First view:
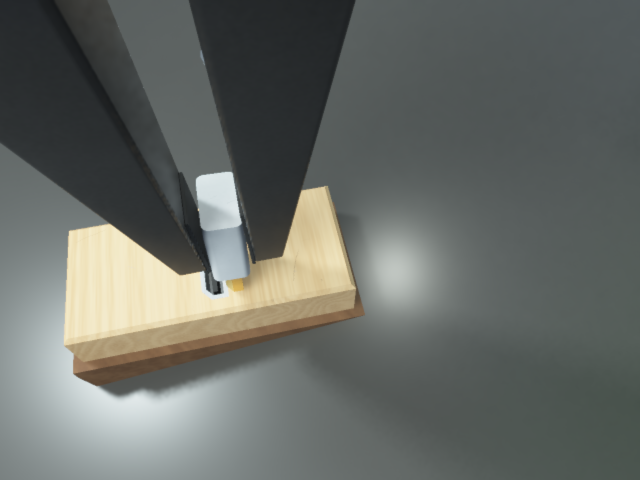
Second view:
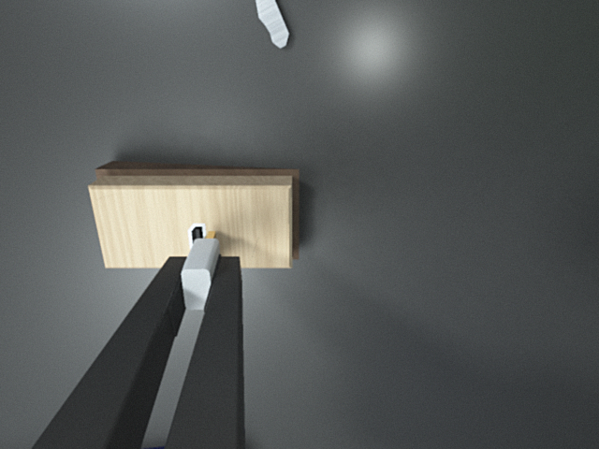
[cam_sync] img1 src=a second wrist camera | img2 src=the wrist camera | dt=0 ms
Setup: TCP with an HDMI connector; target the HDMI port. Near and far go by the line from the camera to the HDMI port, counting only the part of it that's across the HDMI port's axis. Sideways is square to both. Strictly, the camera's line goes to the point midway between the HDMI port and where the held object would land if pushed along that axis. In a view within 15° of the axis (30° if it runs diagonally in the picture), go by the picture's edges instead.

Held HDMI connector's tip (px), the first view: (232, 269)
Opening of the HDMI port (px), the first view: (212, 272)
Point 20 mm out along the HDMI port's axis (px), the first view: (198, 235)
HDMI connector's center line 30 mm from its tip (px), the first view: (220, 207)
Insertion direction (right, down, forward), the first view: [0.01, 0.52, 0.85]
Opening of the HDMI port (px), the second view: (198, 242)
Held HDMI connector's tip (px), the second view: (211, 246)
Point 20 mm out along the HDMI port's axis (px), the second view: (185, 266)
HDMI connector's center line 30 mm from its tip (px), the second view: (198, 285)
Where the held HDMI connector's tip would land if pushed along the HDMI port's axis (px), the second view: (212, 244)
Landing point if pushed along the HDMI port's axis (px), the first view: (233, 272)
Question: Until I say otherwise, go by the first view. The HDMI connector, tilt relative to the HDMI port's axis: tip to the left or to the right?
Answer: Left
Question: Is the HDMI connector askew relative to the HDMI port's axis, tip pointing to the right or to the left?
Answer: Left
